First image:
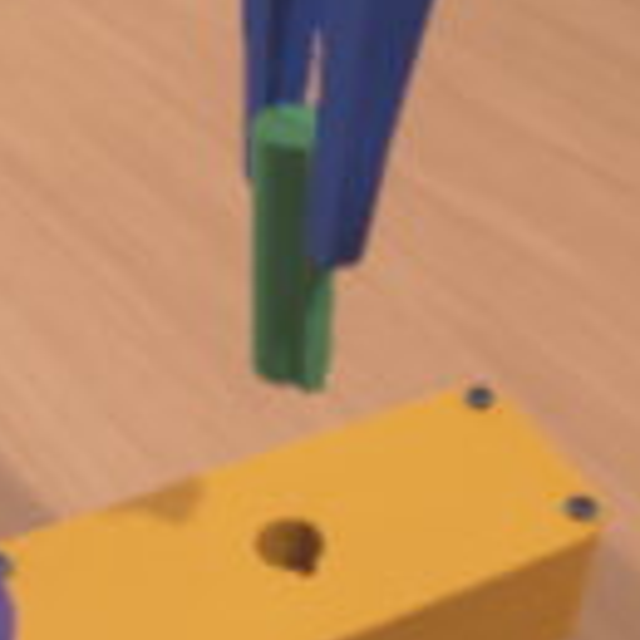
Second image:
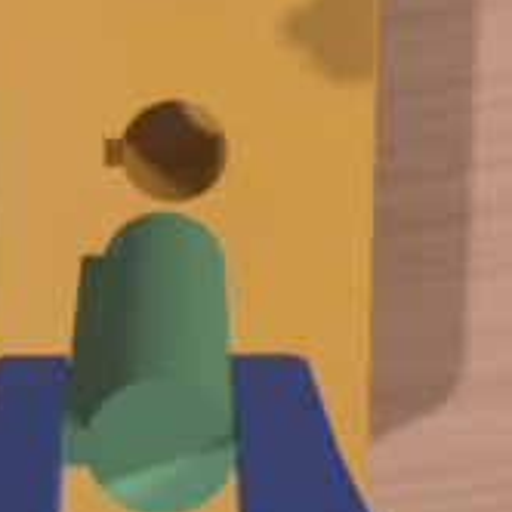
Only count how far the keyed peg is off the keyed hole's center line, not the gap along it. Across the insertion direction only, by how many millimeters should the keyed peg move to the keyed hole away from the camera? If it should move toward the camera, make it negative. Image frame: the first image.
+1.3 mm
